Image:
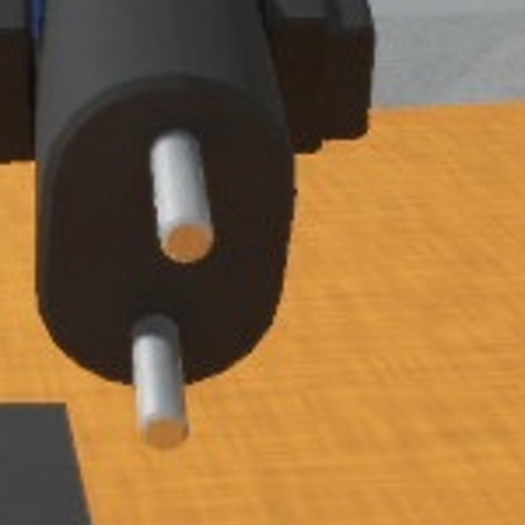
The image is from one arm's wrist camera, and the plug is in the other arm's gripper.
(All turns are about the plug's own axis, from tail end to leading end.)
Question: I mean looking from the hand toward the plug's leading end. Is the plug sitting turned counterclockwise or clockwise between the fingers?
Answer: Counterclockwise

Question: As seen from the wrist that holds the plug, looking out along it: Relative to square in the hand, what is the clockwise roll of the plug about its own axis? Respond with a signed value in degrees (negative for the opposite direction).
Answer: -6

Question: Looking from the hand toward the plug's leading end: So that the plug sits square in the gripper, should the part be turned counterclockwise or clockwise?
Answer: Clockwise

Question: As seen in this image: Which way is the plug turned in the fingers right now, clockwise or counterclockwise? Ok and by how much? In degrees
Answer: Clockwise, 6°
